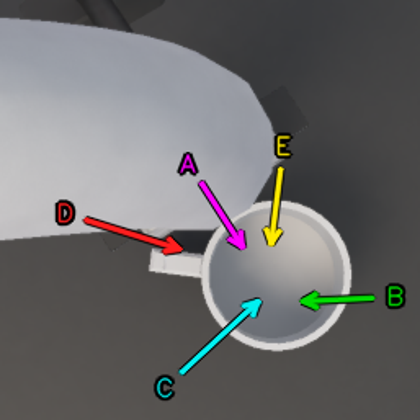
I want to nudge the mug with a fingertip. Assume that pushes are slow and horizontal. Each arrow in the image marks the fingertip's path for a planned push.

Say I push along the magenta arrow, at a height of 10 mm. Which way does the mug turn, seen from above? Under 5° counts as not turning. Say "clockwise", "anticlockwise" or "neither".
neither
